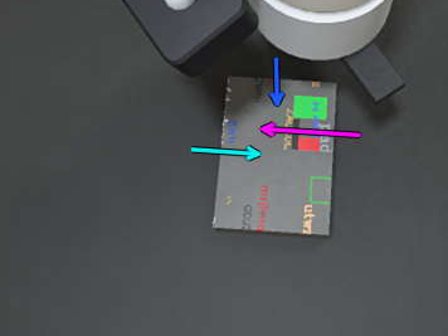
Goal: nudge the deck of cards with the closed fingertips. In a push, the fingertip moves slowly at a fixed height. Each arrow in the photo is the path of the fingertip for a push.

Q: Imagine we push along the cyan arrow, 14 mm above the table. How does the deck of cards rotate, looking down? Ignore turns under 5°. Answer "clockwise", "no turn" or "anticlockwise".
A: no turn
